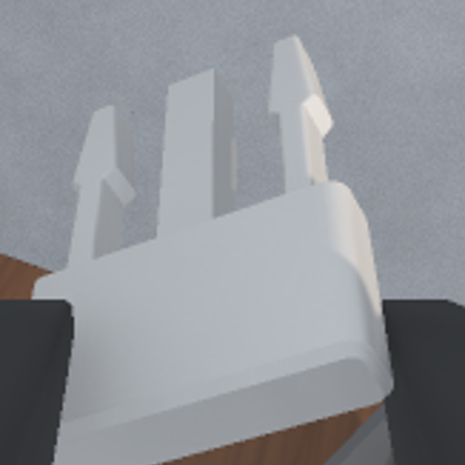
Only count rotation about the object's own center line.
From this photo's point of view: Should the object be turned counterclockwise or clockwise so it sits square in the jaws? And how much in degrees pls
clockwise, 26°
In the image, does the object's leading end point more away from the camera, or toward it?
away
